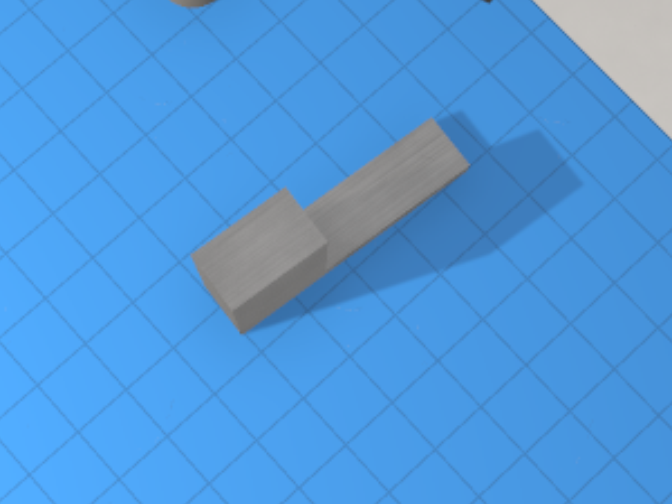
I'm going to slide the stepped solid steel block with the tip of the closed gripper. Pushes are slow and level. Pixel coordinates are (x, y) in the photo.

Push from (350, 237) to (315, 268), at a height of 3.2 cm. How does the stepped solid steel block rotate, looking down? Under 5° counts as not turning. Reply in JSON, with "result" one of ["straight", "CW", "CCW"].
{"result": "CW"}
